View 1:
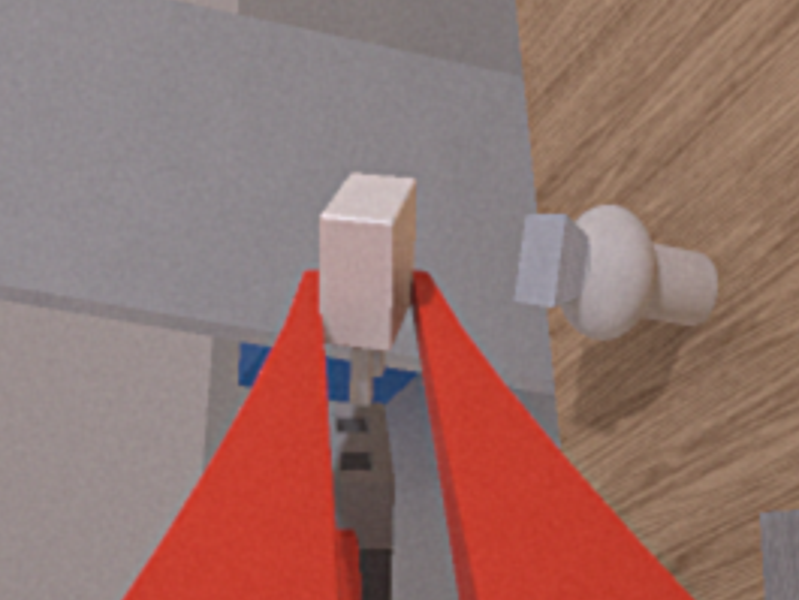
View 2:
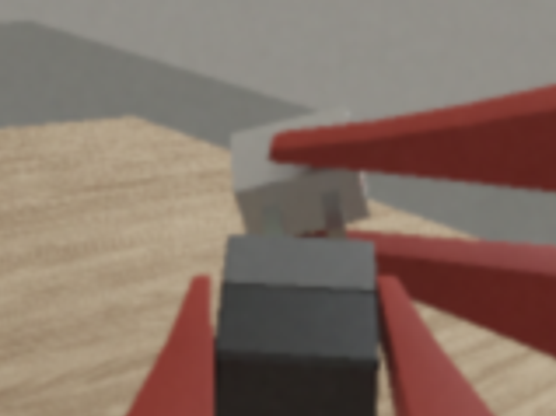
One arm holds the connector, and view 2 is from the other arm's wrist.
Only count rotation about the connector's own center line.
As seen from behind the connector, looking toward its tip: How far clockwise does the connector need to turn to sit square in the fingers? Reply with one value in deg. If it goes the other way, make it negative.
-16
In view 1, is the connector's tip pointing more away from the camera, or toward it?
away
